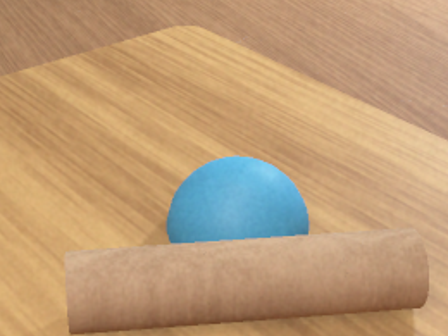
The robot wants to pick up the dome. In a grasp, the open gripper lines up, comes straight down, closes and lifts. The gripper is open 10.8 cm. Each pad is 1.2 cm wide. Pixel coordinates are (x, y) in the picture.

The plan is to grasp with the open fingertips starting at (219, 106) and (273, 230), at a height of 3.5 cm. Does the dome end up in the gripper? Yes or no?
No
